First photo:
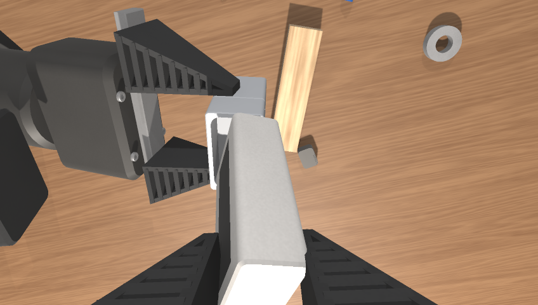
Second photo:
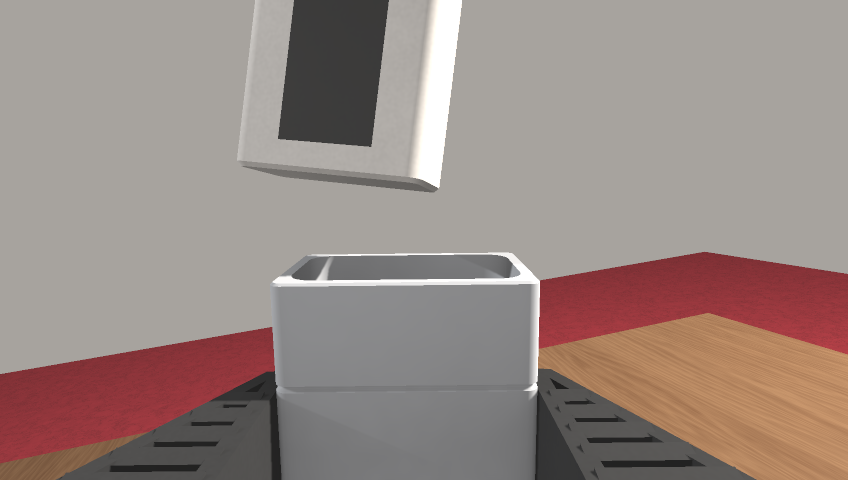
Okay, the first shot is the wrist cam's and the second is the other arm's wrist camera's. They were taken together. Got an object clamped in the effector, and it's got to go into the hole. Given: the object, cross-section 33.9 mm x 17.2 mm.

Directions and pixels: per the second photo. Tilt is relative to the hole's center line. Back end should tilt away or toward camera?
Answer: toward

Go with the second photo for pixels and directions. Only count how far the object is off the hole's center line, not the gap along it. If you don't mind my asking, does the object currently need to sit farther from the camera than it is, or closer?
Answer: closer

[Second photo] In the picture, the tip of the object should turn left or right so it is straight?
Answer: right

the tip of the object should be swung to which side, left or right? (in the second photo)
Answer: right

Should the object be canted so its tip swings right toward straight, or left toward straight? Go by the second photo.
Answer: Right

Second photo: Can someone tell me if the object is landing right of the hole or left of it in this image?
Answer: It's landing left of it.

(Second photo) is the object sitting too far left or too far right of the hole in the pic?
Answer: too far left
